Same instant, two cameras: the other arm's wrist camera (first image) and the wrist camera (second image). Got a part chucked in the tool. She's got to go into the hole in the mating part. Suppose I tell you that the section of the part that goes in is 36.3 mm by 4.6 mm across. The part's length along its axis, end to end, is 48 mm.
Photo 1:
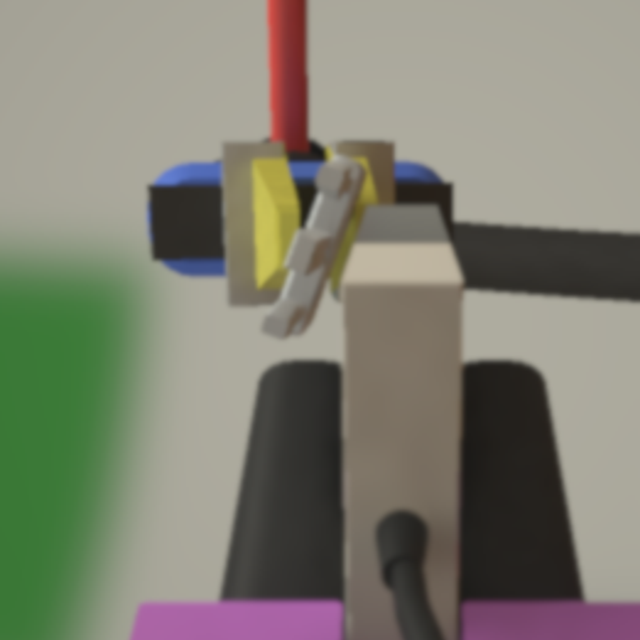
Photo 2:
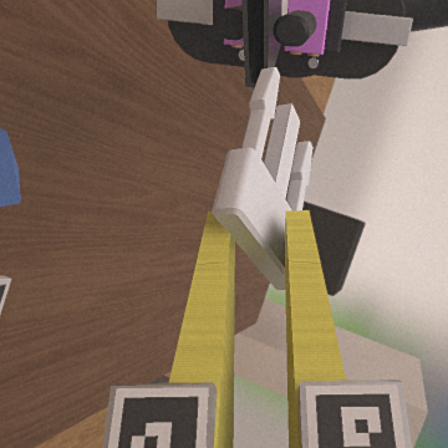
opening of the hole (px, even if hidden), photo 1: (402, 358)
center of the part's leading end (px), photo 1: (301, 253)
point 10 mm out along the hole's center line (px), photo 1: (402, 338)
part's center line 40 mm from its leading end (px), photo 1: (322, 244)
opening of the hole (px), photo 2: (255, 39)
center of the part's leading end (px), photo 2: (289, 112)
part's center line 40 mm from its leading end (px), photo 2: (264, 230)
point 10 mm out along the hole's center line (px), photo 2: (250, 56)
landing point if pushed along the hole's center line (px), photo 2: (308, 26)
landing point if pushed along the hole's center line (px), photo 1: (263, 309)

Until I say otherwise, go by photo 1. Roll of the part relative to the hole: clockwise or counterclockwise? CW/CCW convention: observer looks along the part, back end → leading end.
counterclockwise

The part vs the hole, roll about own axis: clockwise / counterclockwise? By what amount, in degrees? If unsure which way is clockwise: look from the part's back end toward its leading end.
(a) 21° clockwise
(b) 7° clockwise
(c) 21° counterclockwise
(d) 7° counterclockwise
c

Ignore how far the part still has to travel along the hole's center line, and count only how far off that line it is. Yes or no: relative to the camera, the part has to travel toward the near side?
No

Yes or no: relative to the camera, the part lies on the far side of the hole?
No

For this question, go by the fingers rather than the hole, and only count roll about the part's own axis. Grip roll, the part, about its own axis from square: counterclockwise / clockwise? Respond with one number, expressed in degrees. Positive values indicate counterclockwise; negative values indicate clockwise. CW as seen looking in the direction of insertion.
22

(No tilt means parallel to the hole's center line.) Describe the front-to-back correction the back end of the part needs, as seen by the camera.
Leaning toward the camera

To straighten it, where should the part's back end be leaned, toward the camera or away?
It should be leaned toward the camera.

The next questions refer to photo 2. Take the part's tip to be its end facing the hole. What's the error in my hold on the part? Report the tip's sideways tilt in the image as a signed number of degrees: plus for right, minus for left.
-2°

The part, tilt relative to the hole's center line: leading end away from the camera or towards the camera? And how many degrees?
towards, 7°

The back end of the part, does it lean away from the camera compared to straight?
Yes
